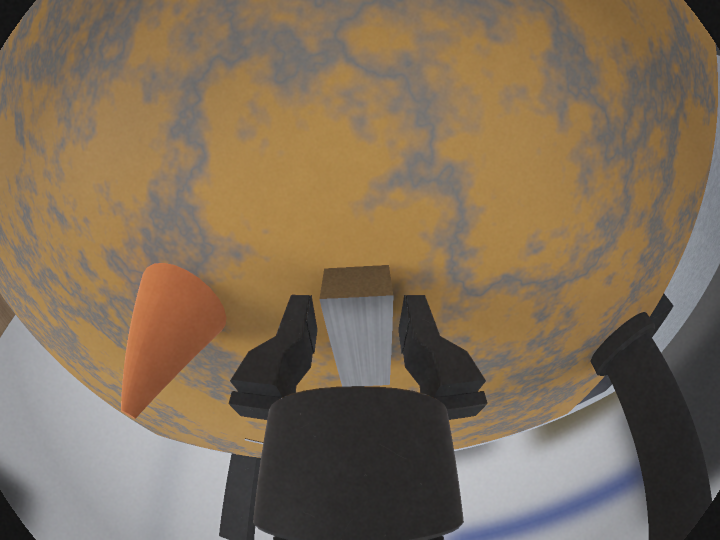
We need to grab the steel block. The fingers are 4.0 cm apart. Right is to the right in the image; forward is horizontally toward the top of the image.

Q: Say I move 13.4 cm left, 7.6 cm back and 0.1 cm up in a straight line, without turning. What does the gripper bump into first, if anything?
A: The steel block
